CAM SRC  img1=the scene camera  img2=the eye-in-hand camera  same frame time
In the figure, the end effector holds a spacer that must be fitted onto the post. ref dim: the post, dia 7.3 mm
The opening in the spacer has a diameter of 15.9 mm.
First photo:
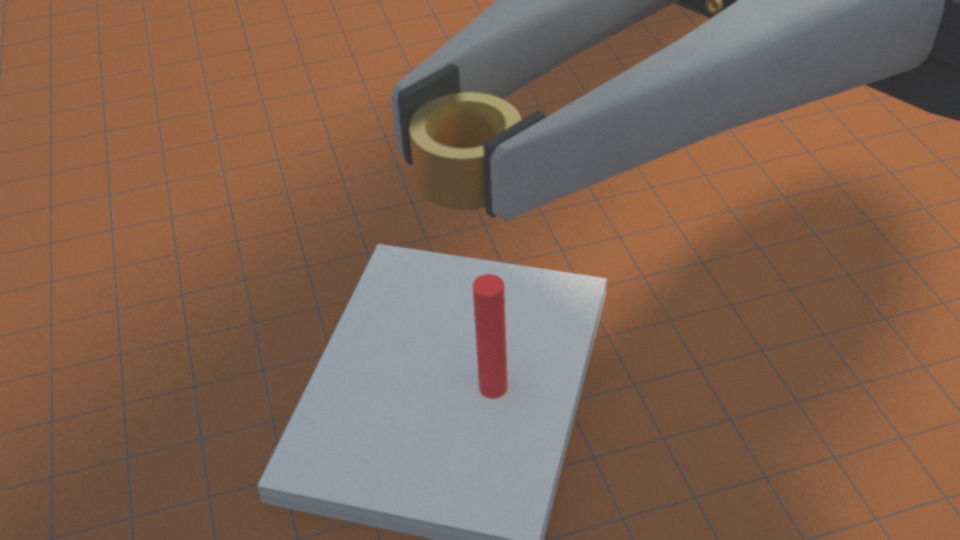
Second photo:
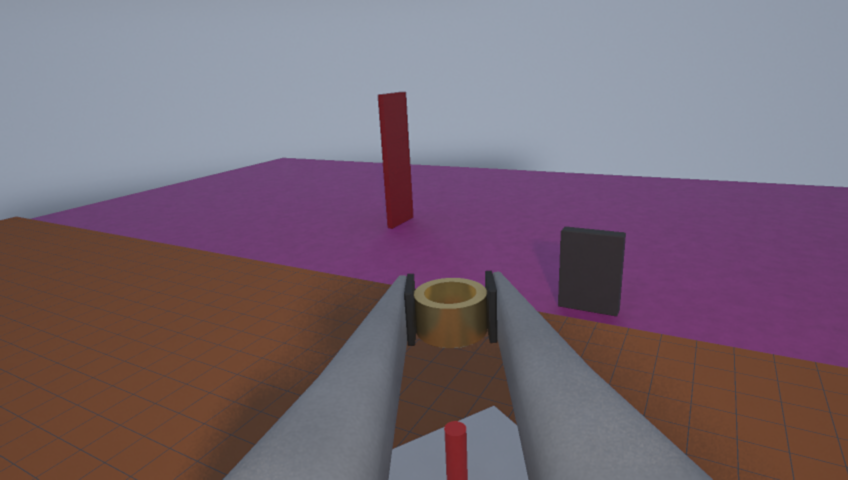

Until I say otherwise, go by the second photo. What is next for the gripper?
Shift the spacer 4 mm toward the camera. Then push it straight on.
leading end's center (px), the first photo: (468, 176)
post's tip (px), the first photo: (488, 284)
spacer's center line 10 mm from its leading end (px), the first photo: (466, 136)
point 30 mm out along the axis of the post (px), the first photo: (483, 181)
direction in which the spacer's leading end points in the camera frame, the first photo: [0.04, 0.73, 0.69]
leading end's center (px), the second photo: (451, 330)
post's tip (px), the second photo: (455, 428)
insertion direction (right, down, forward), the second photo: [0.05, 0.95, 0.32]
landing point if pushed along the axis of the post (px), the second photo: (455, 420)
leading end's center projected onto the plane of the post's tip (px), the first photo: (475, 293)
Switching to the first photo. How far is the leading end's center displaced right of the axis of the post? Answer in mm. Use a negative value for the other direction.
-3
